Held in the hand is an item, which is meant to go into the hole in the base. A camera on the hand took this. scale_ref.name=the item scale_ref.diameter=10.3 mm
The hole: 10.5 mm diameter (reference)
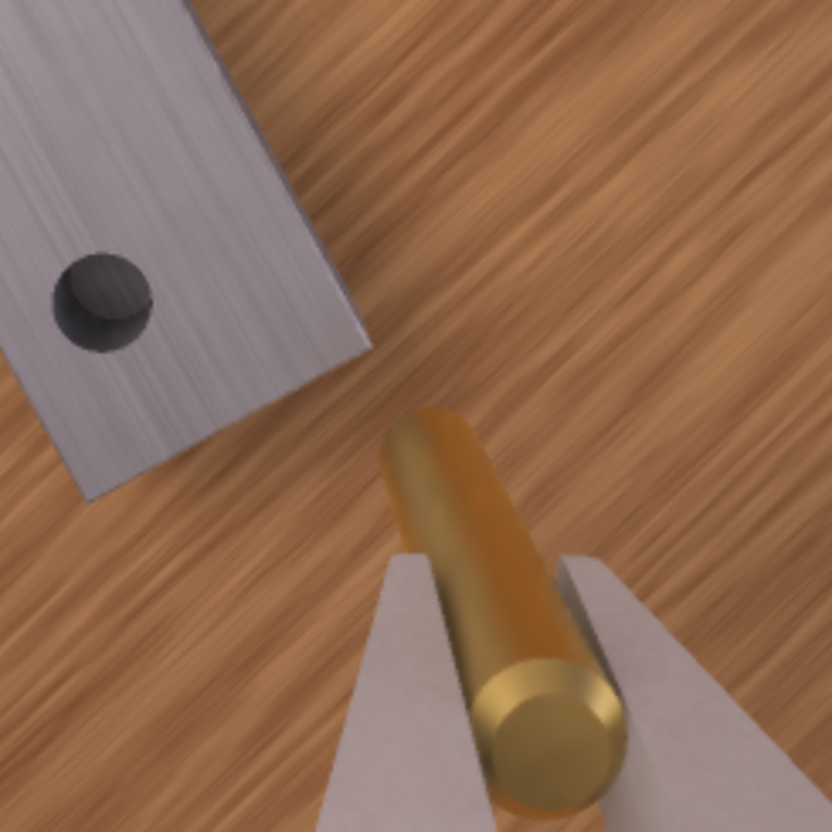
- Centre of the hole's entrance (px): [102, 303]

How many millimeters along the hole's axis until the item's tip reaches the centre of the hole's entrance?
Unclear from nearly end-on: about 1 to 17 mm. A look from the side would help.

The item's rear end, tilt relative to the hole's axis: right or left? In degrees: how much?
0°
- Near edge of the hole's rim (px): [99, 253]
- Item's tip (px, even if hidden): [428, 453]
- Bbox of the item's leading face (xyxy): [392, 417, 464, 488]

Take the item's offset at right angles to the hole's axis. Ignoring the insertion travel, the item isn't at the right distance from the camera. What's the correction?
Bring it closer to the camera.

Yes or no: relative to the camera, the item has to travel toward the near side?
Yes

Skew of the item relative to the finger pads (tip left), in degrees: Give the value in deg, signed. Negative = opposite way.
0
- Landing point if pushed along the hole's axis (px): [419, 430]
